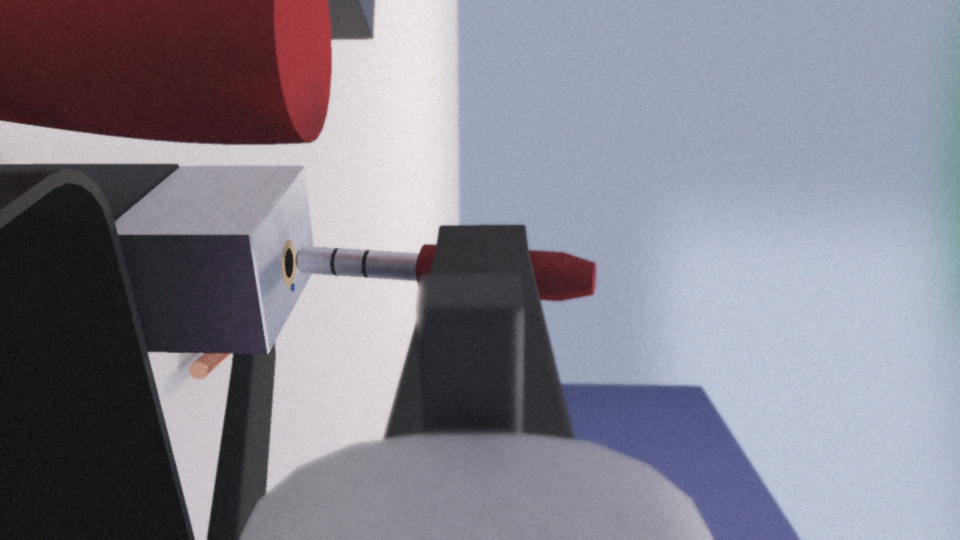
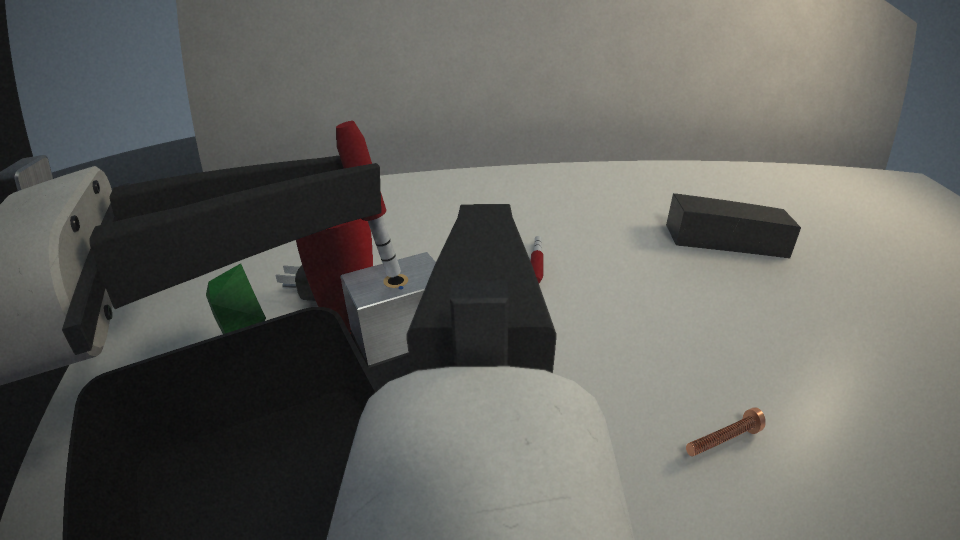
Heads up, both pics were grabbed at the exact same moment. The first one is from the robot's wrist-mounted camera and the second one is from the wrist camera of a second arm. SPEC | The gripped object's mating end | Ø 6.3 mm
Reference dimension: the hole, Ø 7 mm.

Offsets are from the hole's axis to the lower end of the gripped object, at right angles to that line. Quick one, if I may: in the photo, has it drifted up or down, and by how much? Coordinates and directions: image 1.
Up, 0.9 mm
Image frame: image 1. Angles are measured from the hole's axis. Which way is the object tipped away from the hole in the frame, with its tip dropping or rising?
rising
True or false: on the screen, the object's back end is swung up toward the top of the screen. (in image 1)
False
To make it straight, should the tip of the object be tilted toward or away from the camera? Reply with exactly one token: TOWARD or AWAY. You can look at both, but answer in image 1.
TOWARD
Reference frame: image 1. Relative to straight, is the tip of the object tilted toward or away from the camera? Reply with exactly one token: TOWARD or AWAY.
AWAY
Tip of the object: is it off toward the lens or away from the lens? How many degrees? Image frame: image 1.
Away from the lens, 11°
